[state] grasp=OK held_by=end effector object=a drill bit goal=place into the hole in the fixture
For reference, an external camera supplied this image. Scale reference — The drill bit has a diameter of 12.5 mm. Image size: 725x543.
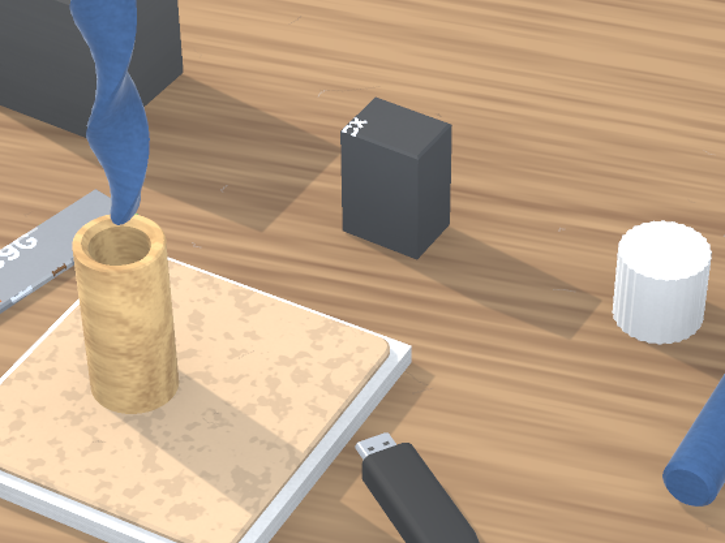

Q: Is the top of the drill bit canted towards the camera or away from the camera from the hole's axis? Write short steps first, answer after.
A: Bottom at (125, 205)
30 mm back along its center line: (112, 90)
If it were straight, that would be at (112, 85)
The difference has a component of 5.5 px towards the camera
At about 3.0 px/mm, that's 5.5 / 3.0 = 1.8 mm
Its top leans asin(1.8 / 30) = 3° that way, so its bottom points away from the camera
Answer: towards

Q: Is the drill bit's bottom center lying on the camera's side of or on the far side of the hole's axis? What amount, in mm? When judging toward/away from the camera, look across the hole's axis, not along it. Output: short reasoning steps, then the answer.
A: Bottom at (125, 205), hole at (119, 241)
Gap along the axis ≈ 7.8 mm
Pushed straight in, it lands at (128, 234)
Its miss has a component of 5.9 px away from the camera
Scale that way ≈ 3.05 px/mm
Offset = 5.9 / 3.05 = 1.9 mm
Answer: 1.9 mm to the far side
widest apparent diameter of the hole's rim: 64 px
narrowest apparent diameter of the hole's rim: 40 px
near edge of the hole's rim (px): (121, 261)
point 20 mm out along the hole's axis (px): (110, 164)
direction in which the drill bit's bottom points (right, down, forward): [-0.03, 0.67, 0.75]
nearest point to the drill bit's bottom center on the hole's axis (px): (115, 211)
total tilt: 4°
